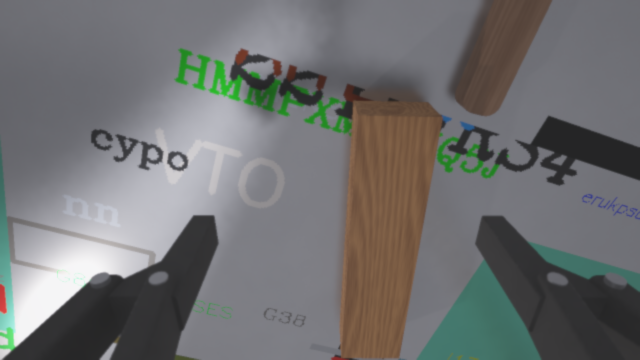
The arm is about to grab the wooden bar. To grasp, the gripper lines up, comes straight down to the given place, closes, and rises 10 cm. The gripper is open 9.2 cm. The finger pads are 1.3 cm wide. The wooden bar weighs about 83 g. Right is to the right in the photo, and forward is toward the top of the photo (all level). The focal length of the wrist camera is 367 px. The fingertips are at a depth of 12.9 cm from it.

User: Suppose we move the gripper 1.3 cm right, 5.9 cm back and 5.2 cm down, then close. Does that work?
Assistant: Yes.

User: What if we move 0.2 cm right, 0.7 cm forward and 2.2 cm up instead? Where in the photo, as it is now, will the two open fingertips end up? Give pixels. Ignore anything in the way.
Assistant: (202, 252) and (519, 252)

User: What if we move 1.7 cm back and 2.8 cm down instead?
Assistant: (237, 223) and (446, 224)

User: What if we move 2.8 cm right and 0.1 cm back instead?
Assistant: (295, 231) and (556, 232)

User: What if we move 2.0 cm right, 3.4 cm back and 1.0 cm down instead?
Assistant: (280, 282) and (500, 283)

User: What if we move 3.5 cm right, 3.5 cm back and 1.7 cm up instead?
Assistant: (317, 340) and (576, 341)

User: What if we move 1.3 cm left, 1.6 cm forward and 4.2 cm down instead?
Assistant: (207, 144) and (419, 144)
